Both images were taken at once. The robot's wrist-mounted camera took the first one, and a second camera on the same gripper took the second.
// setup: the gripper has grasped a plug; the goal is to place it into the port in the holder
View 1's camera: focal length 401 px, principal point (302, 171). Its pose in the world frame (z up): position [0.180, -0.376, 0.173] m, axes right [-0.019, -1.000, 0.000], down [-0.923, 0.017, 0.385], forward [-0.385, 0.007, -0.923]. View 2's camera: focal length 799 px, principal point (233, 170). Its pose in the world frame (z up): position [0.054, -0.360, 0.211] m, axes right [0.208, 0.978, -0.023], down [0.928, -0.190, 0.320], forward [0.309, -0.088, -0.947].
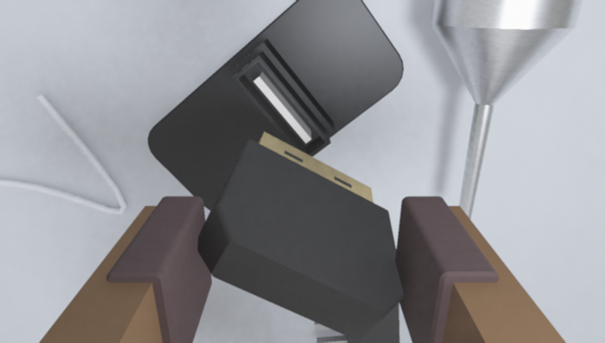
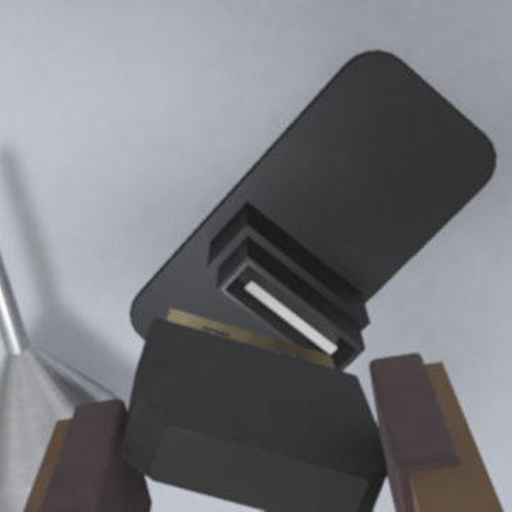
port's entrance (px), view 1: (283, 111)
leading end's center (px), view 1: (312, 171)
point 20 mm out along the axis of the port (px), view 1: (280, 129)
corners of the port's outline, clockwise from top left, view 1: (238, 78), (258, 61), (325, 142), (305, 157)
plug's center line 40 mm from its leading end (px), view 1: (301, 272)
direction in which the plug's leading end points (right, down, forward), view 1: [0.08, -0.48, 0.87]
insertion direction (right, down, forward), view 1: [0.00, -0.39, 0.92]
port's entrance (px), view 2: (291, 320)
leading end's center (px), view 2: (245, 349)
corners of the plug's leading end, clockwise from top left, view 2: (170, 307), (330, 354), (317, 388), (159, 343)
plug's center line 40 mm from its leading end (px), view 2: (256, 458)
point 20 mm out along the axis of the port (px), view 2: (296, 366)
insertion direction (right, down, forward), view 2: [0.02, -0.32, 0.95]
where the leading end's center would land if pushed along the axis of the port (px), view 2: (246, 288)
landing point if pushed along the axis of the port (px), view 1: (310, 140)

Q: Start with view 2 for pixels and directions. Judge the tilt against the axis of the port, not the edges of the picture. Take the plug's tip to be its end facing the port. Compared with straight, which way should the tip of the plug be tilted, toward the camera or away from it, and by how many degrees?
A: Toward the camera, 7°

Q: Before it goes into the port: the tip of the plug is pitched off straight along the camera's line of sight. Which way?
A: Away from the lens

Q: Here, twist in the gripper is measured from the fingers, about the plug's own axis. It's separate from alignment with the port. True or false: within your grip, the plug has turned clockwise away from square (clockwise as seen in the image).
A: True

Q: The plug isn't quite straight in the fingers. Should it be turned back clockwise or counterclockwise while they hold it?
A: It should be turned back counterclockwise, 29 degrees.

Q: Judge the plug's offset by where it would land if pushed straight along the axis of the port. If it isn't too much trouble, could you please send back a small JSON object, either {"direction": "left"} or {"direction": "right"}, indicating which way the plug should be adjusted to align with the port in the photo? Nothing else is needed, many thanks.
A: {"direction": "right"}

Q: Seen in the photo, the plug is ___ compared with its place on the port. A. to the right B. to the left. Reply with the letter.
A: B

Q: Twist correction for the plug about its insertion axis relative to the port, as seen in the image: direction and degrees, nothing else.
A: clockwise 22°

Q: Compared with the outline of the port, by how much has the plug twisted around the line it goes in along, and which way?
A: Anticlockwise, 22°.

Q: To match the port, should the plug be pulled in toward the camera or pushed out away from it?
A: Pushed out

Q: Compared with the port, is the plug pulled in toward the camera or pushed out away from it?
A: Pulled in

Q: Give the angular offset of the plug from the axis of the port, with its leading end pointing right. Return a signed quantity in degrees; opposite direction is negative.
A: -3

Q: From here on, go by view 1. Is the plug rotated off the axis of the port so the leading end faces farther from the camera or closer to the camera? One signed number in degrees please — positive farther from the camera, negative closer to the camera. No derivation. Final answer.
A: -7

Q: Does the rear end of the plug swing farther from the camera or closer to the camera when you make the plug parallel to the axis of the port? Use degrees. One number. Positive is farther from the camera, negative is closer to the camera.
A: -7
